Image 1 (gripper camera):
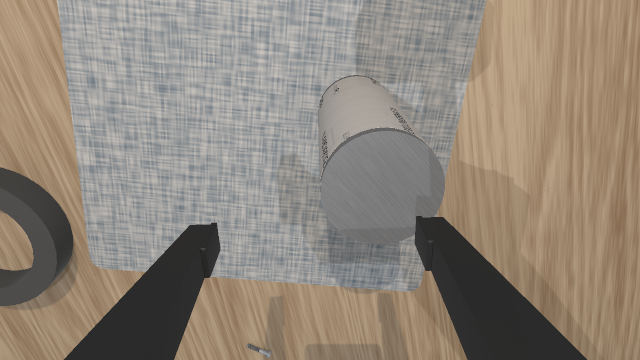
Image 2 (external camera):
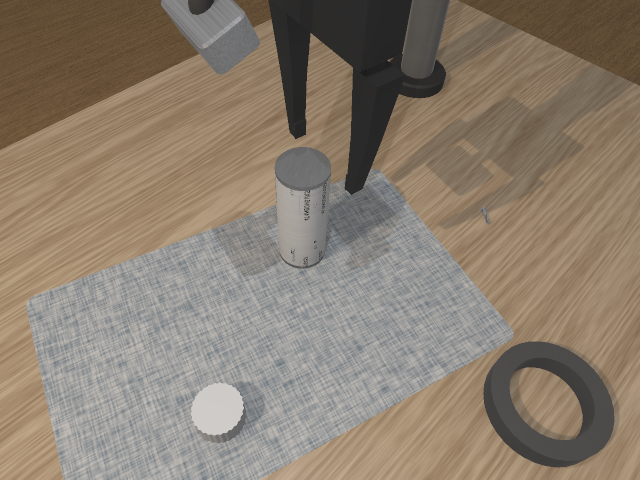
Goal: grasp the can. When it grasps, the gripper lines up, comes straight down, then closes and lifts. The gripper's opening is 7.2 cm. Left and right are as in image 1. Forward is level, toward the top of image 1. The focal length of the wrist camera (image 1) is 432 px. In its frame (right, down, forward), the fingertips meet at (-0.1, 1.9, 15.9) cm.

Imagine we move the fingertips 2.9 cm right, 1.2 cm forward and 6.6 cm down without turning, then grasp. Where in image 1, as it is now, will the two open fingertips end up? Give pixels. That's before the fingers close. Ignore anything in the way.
(302, 146) and (447, 142)

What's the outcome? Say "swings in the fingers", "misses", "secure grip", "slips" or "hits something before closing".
secure grip

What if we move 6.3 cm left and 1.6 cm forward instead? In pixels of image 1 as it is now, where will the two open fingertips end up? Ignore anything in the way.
(35, 198) and (239, 191)

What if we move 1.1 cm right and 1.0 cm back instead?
(249, 259) and (440, 253)

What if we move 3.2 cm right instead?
(306, 235) and (502, 229)

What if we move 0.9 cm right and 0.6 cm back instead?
(244, 248) and (438, 242)

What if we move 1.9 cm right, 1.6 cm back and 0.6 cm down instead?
(272, 262) and (455, 256)

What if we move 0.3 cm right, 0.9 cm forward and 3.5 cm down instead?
(241, 176) and (407, 171)

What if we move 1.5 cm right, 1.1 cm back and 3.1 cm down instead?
(270, 221) and (432, 215)

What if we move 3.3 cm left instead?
(129, 236) and (325, 230)
